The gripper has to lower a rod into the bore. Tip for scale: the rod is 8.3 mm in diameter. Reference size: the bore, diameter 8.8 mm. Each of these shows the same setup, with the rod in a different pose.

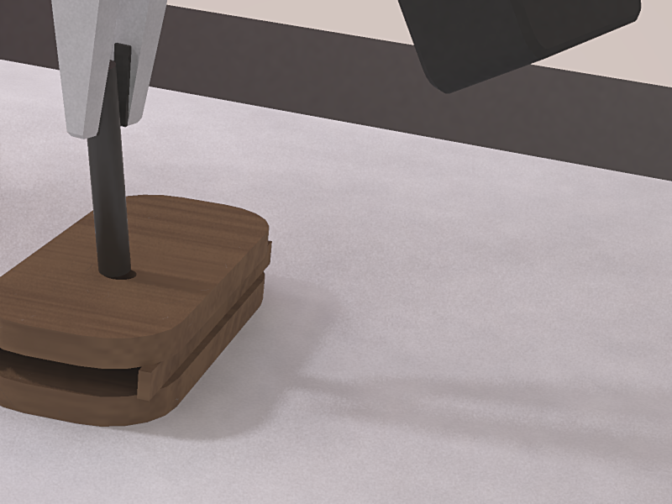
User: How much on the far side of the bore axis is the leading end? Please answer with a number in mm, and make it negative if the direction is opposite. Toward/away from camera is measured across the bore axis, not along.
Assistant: 1

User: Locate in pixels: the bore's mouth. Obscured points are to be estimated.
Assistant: (119, 273)

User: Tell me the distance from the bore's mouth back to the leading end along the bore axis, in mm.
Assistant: 1 mm

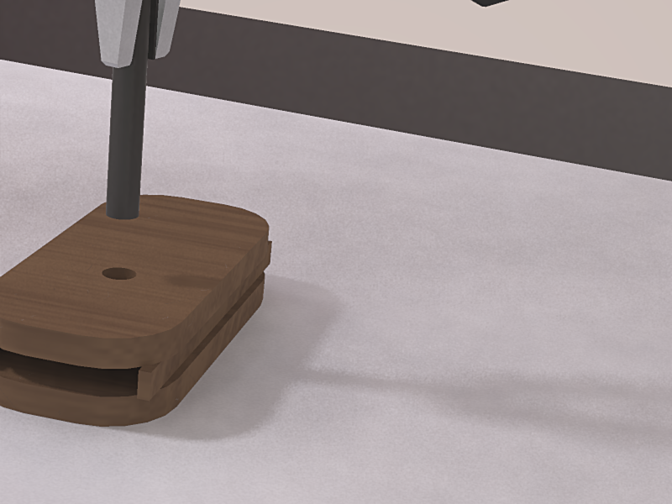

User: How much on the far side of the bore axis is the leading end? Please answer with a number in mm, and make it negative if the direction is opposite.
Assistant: 0

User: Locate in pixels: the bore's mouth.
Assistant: (119, 273)

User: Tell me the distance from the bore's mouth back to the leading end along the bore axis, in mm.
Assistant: 16 mm
